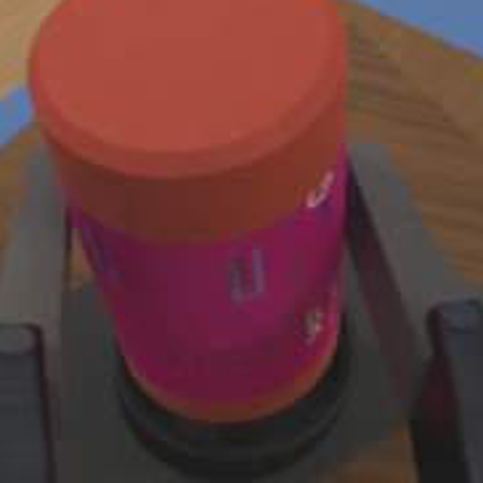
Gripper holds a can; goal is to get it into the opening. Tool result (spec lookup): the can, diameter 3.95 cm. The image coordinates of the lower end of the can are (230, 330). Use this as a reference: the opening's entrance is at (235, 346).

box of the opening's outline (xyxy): [129, 259, 341, 442]
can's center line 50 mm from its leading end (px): (206, 178)
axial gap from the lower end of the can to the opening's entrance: 8.2 mm
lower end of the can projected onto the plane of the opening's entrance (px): (228, 347)

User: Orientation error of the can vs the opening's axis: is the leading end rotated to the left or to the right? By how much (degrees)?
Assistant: right, 6°
